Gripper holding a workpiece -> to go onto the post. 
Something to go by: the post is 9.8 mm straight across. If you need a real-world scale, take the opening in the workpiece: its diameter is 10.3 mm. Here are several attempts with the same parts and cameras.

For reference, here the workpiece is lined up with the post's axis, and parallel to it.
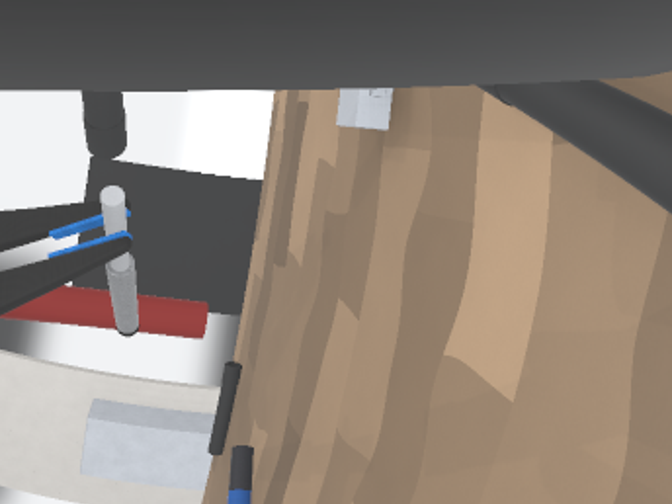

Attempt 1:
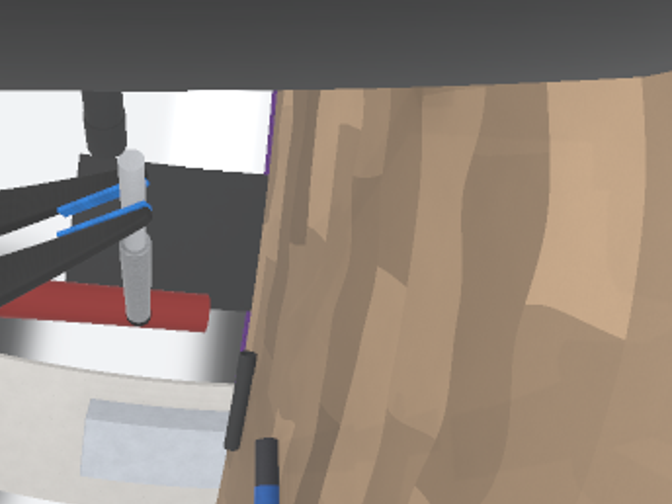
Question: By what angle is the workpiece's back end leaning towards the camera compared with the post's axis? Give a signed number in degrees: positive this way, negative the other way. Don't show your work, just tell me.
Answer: 0

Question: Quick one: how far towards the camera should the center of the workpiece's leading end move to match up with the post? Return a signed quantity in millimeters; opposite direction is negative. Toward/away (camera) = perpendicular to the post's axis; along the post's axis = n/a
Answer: 3

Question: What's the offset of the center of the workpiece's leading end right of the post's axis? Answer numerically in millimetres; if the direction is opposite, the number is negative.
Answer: -8
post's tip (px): (131, 160)

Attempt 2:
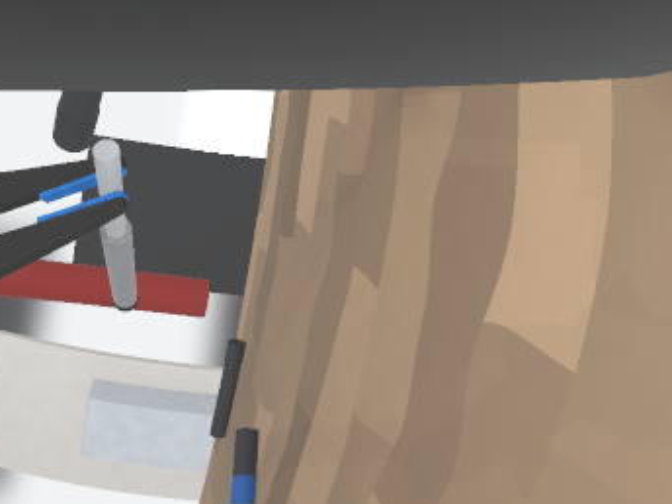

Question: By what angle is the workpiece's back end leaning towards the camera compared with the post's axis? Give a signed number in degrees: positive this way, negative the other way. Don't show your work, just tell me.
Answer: 3

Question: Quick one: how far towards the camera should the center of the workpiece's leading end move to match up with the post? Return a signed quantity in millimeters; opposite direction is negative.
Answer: 2

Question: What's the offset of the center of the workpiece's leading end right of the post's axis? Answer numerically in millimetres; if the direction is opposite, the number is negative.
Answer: -11
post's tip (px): (106, 150)

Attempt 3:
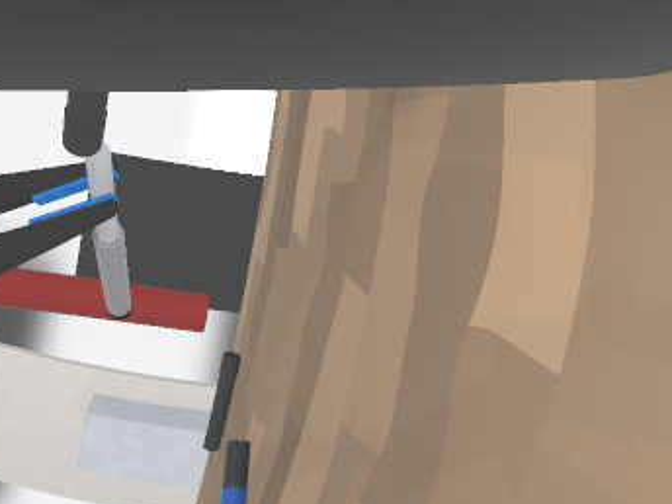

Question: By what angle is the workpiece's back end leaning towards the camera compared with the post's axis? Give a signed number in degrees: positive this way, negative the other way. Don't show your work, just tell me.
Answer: 2

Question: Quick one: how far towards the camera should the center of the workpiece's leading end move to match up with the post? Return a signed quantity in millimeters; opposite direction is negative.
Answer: -1

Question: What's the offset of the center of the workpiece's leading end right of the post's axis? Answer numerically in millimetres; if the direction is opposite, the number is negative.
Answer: -5
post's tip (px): (97, 151)

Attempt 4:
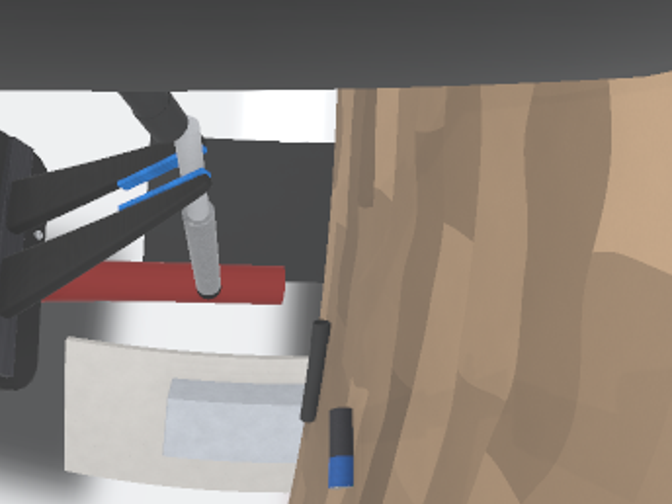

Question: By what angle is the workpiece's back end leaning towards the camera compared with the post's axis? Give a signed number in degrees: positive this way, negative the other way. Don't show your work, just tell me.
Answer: 2

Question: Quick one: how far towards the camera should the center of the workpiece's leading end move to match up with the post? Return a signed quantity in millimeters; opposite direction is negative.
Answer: -1

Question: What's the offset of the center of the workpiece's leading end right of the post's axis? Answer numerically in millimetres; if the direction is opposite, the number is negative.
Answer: -6
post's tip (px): (185, 126)

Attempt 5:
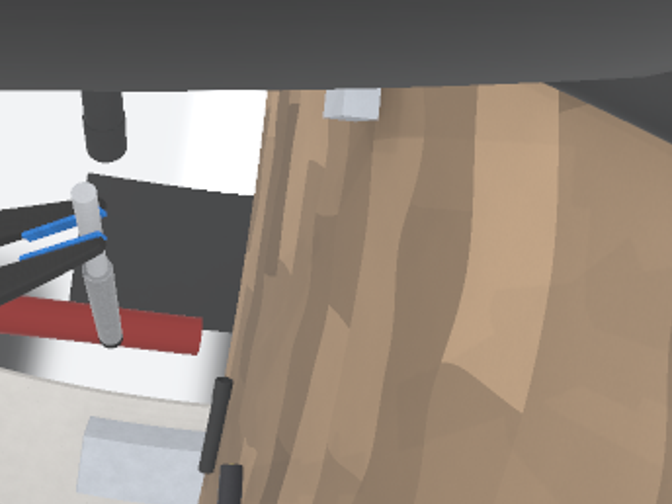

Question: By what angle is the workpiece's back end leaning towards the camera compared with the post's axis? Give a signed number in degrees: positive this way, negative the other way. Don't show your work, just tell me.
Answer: 0

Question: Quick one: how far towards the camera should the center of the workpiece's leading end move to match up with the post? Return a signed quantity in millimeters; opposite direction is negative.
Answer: 2

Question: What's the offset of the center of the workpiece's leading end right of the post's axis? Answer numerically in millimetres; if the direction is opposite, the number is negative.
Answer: 10
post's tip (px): (83, 192)

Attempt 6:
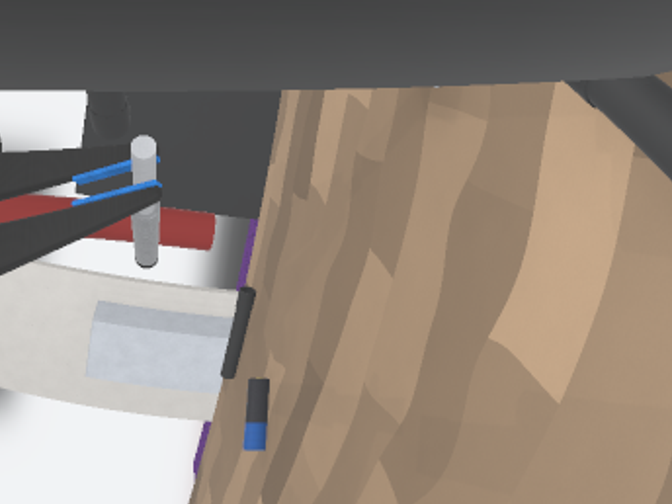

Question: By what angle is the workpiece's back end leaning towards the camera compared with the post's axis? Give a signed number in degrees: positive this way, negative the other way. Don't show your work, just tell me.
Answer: 0

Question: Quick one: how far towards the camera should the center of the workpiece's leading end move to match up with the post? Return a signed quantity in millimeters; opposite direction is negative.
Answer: 5

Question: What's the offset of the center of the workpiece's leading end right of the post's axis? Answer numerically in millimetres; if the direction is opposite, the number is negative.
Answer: -11
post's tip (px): (143, 147)

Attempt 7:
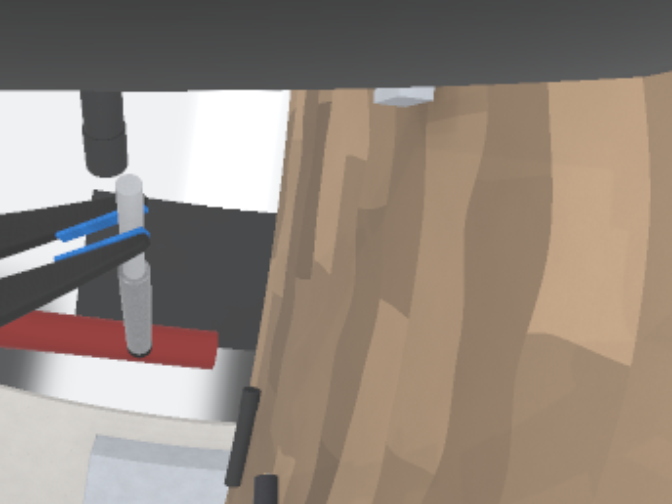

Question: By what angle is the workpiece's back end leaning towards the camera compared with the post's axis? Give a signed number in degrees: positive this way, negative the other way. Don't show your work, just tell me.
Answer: -8

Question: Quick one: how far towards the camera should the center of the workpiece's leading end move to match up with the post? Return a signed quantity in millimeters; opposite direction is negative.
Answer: 0

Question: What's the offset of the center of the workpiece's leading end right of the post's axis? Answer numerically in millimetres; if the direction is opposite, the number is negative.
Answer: -7
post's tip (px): (128, 184)
